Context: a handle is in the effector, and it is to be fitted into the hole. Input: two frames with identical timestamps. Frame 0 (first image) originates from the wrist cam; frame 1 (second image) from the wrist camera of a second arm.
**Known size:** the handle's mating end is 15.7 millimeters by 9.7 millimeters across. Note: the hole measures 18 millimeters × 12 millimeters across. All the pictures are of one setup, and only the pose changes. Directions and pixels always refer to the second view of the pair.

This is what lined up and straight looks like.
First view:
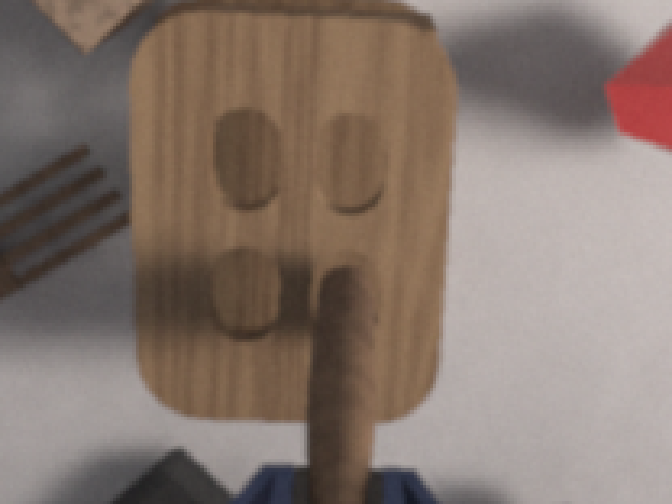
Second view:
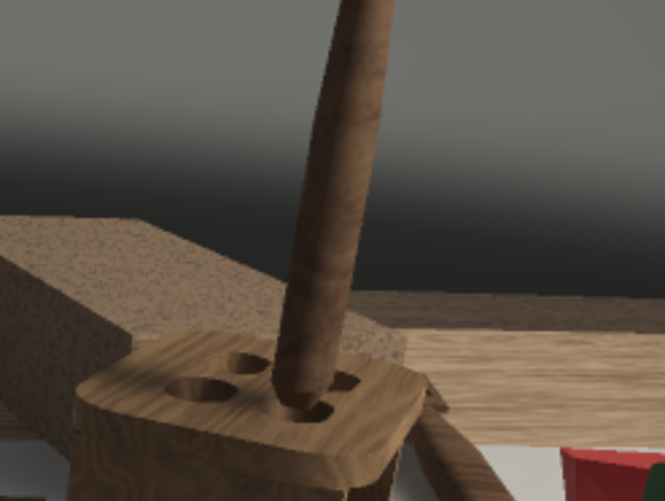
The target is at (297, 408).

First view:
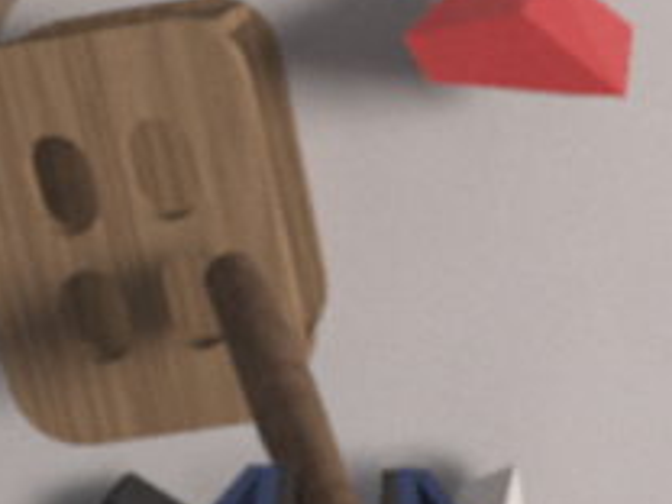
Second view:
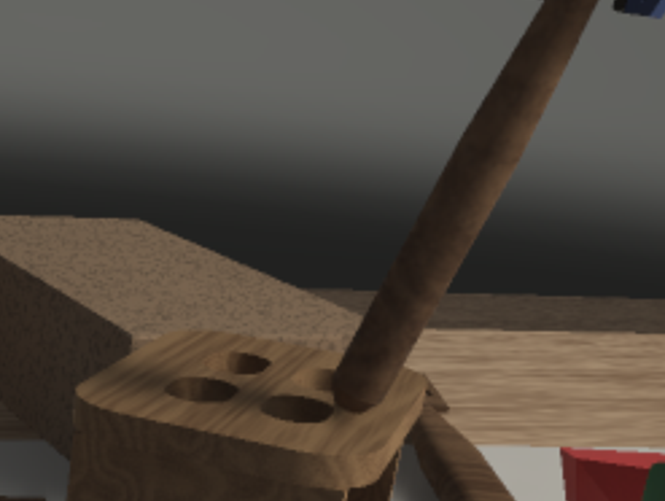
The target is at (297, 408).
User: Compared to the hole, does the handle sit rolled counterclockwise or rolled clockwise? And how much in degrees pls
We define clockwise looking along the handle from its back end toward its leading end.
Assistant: counterclockwise, 4°

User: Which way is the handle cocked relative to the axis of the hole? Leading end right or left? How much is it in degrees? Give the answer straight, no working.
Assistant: left, 17°

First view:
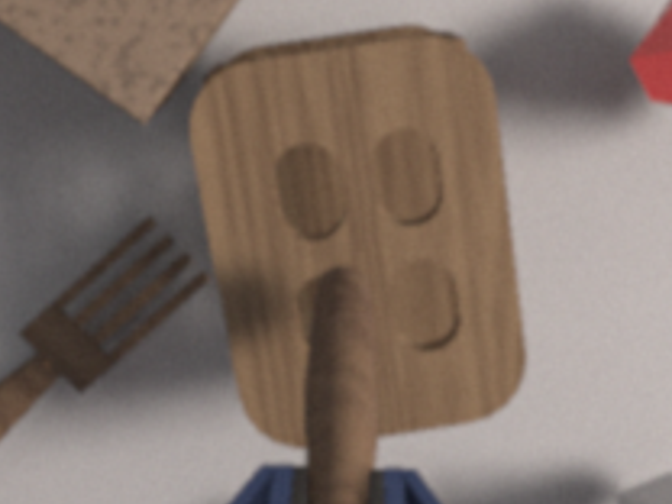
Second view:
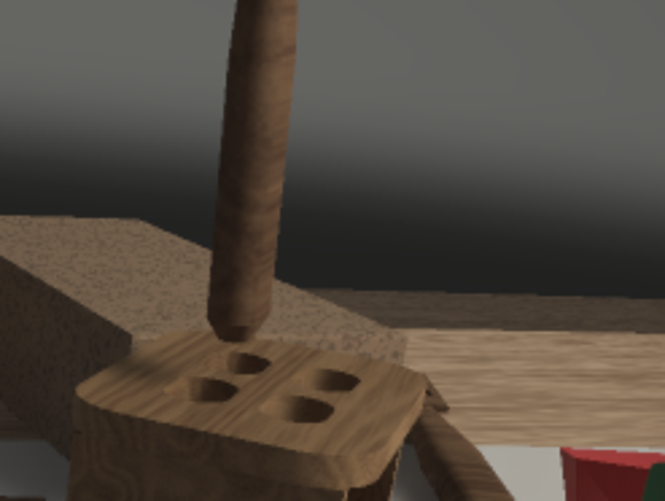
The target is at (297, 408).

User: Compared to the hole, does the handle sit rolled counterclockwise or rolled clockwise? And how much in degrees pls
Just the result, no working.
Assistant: clockwise, 1°

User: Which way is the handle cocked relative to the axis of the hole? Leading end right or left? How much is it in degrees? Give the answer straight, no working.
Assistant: right, 3°

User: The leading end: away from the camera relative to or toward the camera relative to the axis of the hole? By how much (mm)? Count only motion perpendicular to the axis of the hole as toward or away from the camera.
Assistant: away, 9 mm
